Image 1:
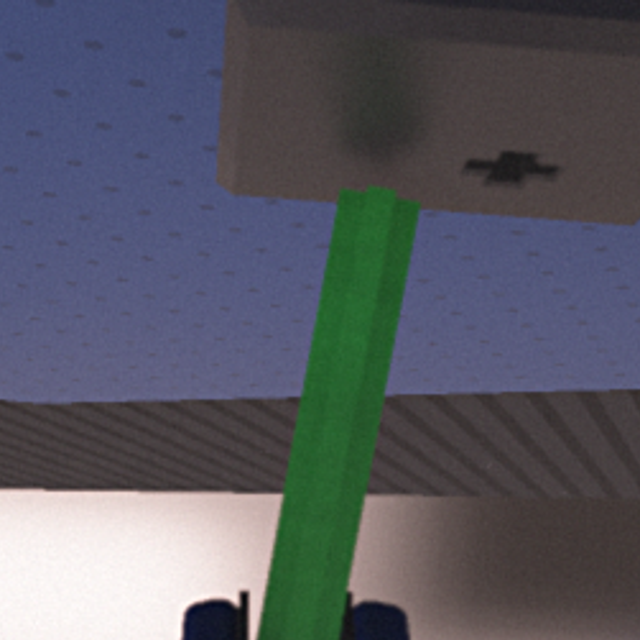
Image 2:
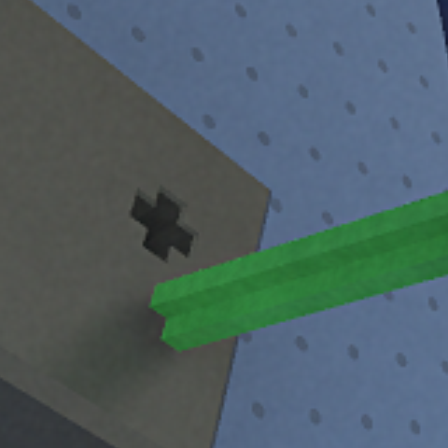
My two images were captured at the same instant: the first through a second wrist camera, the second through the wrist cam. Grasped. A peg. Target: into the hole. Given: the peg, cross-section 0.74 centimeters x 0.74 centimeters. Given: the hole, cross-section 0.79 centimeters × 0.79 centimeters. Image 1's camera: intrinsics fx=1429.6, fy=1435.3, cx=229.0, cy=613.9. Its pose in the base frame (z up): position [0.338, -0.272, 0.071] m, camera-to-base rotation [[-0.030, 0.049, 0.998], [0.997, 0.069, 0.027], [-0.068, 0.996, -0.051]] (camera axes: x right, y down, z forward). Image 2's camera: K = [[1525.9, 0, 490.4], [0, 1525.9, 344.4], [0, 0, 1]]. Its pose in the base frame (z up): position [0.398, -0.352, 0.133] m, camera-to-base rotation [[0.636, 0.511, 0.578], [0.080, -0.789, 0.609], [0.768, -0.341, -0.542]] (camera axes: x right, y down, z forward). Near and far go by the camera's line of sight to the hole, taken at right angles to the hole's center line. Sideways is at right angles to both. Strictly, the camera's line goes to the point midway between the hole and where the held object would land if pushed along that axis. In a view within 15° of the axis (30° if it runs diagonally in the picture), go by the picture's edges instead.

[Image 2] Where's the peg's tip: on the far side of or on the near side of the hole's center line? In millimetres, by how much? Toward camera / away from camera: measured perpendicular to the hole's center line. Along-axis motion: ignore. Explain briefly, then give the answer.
Image 2: leading end at (178, 314), hole at (165, 225)
Image 1: leading end at (379, 198), hole at (512, 170)
Let g be the gap along the axis, d the offset away from image 2's camera, and s the offset downward in image 2
s ≈ 8.7 mm
In image 2 it looks -3.6 mm out along the axis: 0.75 g + 0.66 d - 0.02 s = -3.6
In image 1 it looks -11.7 mm across the axis (right is positive): 0.7 d - 0.71 s = -11.7
Solving: g = 2.4 mm, d = -7.9 mm
Answer: near side, 7.9 mm
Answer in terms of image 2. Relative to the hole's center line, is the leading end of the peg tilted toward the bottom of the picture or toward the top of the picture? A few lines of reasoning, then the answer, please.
Leading end at (178, 314)
30 mm back along its center line: (409, 244)
If it were straight, that would be at (395, 198)
The difference has a component of 46.4 px toward the bottom of the picture
At about 11.06 px/mm, that's 46.4 / 11.06 = 4.2 mm
Its back end leans asin(4.2 / 30) = 8° that way, so its leading end points toward the top of the picture
Answer: up
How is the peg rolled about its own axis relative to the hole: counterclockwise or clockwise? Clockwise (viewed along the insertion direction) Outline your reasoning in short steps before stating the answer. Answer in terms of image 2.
Across its leading end, its midline runs from (170, 345) to (187, 283)
Matched to the hole, that would run from (168, 344) to (189, 285)
So it's rolled about 4° counterclockwise
Answer: counterclockwise
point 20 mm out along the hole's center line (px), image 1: (499, 393)
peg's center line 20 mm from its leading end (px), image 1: (338, 417)
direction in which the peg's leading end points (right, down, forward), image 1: [0.18, -0.98, -0.04]
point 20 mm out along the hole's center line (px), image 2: (297, 147)
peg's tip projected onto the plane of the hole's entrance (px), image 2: (163, 322)
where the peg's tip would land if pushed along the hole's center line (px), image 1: (381, 172)
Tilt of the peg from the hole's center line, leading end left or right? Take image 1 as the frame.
right
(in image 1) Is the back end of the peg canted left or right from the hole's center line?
left
